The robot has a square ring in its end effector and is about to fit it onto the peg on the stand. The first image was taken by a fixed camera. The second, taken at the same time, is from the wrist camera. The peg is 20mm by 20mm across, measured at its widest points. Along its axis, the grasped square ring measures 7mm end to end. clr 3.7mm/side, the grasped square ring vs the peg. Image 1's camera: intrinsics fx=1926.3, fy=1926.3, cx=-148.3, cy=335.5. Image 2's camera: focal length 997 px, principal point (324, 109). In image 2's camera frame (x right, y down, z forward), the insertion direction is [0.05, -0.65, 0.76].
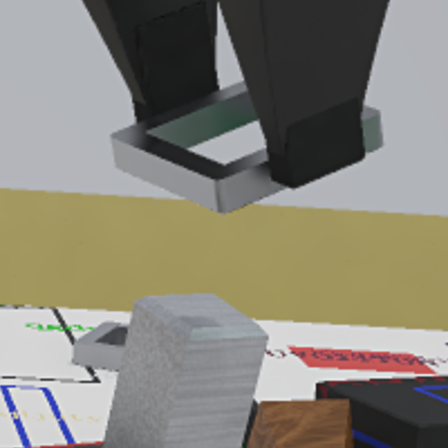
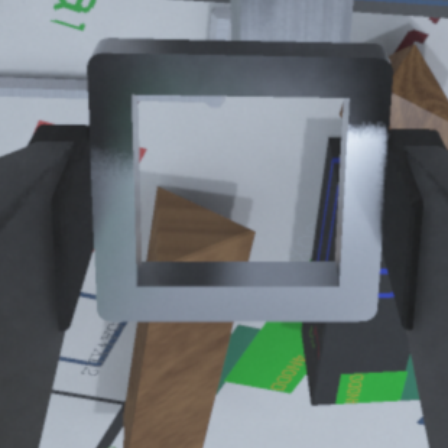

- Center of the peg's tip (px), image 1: (203, 310)
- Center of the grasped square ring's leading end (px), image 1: (246, 157)
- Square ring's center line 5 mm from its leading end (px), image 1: (242, 133)
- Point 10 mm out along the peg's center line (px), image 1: (213, 264)
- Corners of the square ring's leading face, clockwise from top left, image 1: (112, 167), (267, 104), (388, 145), (222, 216)
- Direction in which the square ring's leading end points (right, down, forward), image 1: [0.22, 0.88, 0.43]
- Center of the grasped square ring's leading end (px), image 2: (240, 173)
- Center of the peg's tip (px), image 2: (289, 36)
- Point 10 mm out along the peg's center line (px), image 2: (284, 73)
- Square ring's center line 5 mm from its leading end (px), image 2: (240, 188)
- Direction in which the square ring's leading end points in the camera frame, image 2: [-0.07, -0.35, 0.94]
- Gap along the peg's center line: 34.5 mm
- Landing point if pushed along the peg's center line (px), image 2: (265, 26)
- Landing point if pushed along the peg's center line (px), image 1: (208, 318)
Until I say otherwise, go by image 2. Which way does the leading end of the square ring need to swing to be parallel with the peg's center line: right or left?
Right
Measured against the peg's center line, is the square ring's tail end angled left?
No
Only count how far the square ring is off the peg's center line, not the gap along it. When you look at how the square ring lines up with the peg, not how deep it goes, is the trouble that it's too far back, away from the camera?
No
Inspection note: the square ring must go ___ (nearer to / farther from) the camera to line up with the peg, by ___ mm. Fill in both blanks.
Farther from, 1.2 mm
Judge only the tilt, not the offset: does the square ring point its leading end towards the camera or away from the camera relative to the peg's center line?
Away
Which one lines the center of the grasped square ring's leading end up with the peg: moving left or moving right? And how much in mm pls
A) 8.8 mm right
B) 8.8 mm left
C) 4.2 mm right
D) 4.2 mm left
C
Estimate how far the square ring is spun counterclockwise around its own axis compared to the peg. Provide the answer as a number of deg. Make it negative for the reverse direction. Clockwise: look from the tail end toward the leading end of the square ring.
0.0
